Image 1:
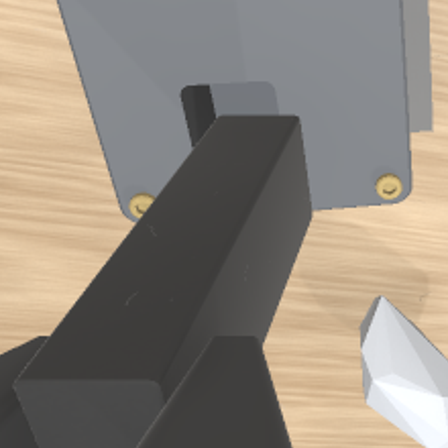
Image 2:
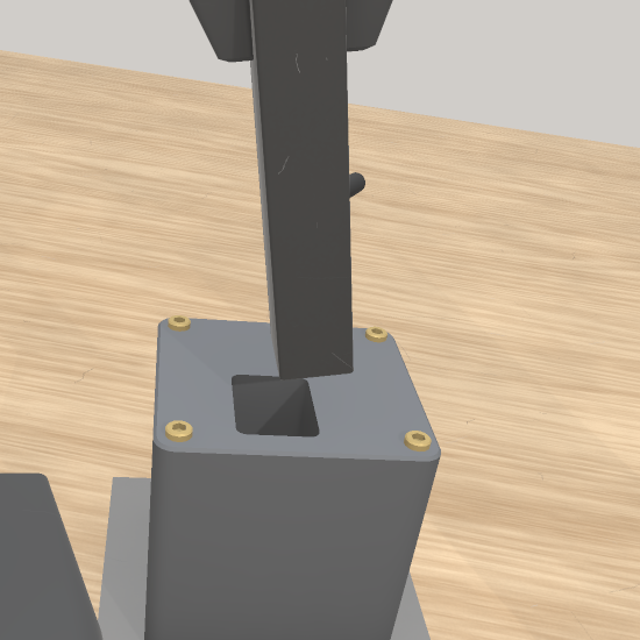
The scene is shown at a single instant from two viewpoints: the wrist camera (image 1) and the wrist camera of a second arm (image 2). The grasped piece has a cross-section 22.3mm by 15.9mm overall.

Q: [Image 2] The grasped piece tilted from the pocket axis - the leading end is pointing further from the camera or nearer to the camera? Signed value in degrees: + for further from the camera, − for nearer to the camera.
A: -1
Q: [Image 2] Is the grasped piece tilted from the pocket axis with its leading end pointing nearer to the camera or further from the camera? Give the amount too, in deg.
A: Nearer, 1°
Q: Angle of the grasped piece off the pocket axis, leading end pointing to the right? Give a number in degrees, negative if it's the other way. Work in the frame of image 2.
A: 10
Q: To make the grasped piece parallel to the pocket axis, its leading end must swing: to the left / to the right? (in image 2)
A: Left
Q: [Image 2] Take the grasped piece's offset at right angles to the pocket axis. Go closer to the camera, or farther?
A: Closer.
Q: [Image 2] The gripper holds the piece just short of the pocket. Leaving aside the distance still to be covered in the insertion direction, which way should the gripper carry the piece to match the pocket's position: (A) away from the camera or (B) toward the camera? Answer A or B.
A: B
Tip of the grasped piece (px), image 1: [267, 168]
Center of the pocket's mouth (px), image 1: [237, 140]
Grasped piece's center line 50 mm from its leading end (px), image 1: [188, 312]
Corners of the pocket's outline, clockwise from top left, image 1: [177, 86], [273, 80], [290, 188], [203, 195]
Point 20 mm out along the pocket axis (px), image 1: [229, 185]
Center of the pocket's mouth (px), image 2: [273, 404]
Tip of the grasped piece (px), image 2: [310, 353]
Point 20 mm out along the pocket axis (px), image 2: [284, 327]
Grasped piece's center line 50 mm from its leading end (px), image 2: [298, 124]
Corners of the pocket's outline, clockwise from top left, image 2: [230, 374], [307, 377], [321, 437], [236, 433]
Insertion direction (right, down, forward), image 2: [-0.11, 0.83, 0.55]
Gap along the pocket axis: 14 mm
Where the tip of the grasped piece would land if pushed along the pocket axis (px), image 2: [302, 405]
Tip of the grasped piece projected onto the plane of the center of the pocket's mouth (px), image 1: [269, 138]
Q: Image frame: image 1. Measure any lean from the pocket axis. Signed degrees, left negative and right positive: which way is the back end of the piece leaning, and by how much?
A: -10°
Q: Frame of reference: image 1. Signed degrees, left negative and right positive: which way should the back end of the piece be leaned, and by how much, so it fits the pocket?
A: +10°
